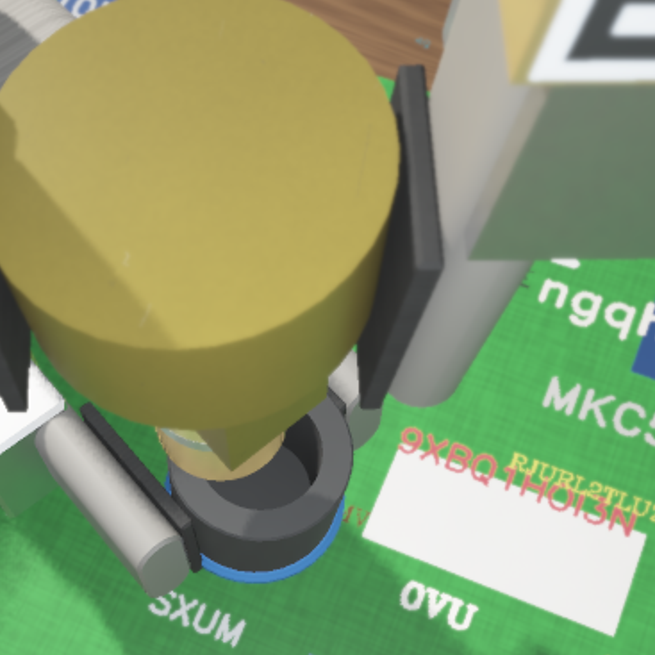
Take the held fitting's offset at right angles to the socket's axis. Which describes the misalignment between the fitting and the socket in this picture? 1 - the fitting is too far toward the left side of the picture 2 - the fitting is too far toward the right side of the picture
1

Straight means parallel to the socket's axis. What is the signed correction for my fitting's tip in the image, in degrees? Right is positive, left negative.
-3.9°
